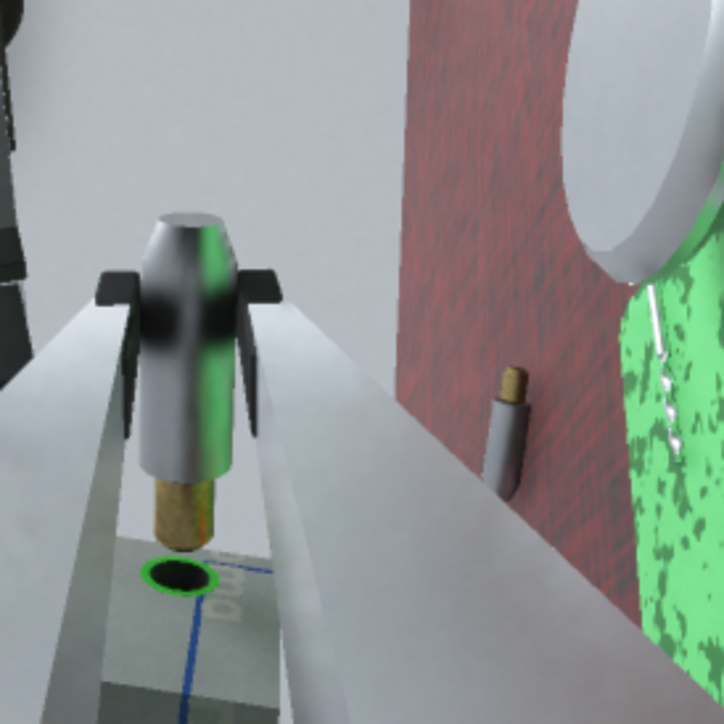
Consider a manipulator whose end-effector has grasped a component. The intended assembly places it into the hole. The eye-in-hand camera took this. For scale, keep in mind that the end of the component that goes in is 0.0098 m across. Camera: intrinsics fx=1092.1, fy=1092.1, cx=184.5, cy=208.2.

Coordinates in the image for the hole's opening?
(179, 575)

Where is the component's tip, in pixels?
(183, 541)

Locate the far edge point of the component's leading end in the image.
(184, 531)

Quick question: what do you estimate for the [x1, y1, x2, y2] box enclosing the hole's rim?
[149, 560, 210, 591]

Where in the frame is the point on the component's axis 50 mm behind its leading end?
(190, 243)

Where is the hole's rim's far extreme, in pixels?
(181, 561)

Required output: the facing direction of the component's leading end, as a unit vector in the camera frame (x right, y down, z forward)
[-0.02, 0.98, 0.22]

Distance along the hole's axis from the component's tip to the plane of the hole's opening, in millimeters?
6.4 mm

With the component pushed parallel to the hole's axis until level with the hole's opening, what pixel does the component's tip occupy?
(179, 578)

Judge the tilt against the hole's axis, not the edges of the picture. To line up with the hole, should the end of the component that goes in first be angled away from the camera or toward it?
toward

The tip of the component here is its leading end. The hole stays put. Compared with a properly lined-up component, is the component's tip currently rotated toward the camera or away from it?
The tip is rotated 3° away from the camera.

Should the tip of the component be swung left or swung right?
It should be swung left.

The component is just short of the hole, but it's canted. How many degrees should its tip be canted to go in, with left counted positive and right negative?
+5°
